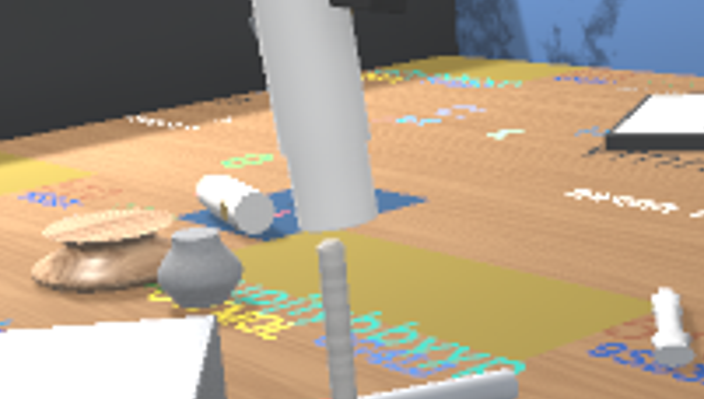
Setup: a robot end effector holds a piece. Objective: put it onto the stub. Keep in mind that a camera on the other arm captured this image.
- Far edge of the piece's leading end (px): (338, 214)
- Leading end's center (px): (338, 222)
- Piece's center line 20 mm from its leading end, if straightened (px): (329, 108)

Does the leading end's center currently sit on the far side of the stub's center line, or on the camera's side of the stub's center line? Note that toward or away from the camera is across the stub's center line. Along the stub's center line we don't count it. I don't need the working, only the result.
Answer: Camera's side
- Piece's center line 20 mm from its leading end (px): (319, 109)

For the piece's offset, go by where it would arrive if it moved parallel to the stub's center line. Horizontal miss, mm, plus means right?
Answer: 2 mm

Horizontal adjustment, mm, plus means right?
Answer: -2 mm
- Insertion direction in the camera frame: [0.07, 0.94, 0.34]
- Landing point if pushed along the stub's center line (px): (344, 283)
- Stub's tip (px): (330, 240)

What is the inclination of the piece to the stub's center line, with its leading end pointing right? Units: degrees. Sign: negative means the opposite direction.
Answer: 5

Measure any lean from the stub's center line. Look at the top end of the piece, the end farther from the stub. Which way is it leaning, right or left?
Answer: Left
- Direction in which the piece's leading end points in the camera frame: [0.16, 0.94, 0.30]
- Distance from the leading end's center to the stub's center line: 31 mm
